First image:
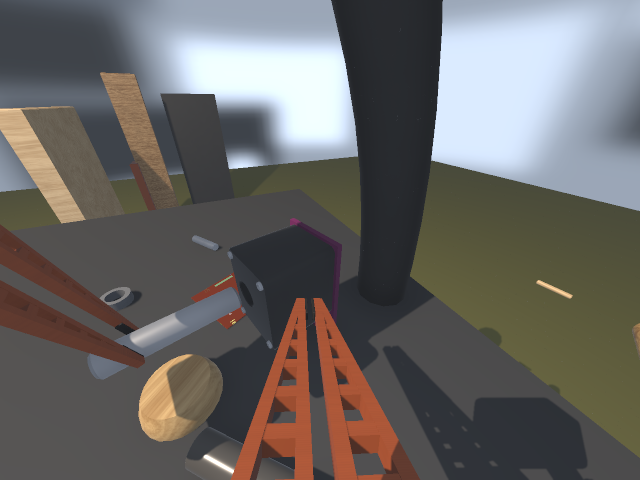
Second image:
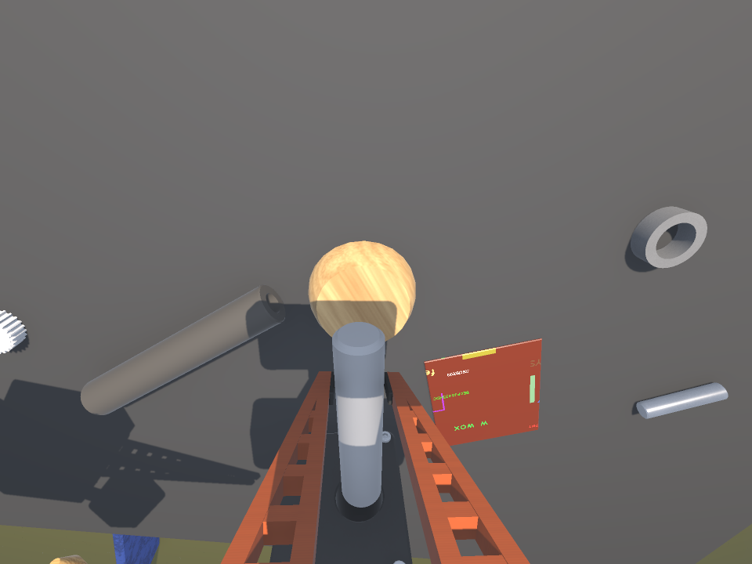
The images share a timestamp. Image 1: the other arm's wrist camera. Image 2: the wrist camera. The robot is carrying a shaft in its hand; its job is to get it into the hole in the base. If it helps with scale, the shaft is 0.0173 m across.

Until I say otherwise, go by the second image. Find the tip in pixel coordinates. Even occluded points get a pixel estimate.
[361, 489]

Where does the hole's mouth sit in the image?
[359, 495]

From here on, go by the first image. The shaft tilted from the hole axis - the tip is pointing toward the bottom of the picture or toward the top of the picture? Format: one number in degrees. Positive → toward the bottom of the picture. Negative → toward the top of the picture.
0

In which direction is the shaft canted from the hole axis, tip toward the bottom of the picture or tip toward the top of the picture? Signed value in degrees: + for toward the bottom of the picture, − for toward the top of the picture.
0

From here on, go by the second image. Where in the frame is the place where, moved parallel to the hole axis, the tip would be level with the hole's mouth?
[361, 498]

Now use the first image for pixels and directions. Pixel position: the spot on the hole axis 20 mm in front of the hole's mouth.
[220, 306]

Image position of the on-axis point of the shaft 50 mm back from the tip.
[163, 332]

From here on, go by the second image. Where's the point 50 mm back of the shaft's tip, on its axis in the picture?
[360, 409]

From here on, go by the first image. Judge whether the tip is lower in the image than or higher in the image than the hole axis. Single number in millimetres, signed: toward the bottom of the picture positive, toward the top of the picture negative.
-1.6

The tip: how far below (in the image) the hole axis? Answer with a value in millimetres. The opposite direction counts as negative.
-1.6

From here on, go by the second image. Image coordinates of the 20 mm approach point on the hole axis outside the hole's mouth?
[358, 467]

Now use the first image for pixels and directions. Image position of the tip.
[237, 296]

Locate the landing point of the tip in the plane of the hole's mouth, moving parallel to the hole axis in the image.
[245, 292]

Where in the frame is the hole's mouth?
[246, 294]

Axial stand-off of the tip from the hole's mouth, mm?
6.6 mm

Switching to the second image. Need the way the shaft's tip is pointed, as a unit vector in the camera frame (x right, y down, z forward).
[0.00, 0.88, 0.48]
